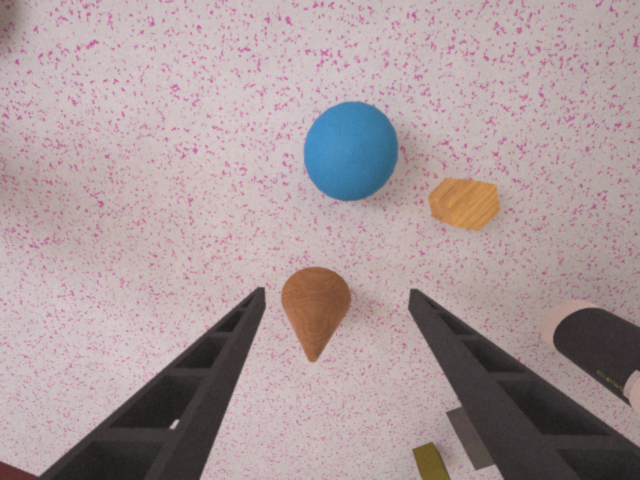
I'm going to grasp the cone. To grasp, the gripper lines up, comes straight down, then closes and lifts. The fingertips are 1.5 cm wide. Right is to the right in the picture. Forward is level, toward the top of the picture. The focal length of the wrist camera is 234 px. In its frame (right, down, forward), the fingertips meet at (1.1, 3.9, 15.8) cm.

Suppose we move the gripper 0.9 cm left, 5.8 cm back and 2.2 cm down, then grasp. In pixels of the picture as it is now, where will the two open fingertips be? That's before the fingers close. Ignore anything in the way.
(264, 345) and (380, 346)

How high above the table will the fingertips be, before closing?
6.0 cm

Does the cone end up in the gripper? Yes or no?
Yes
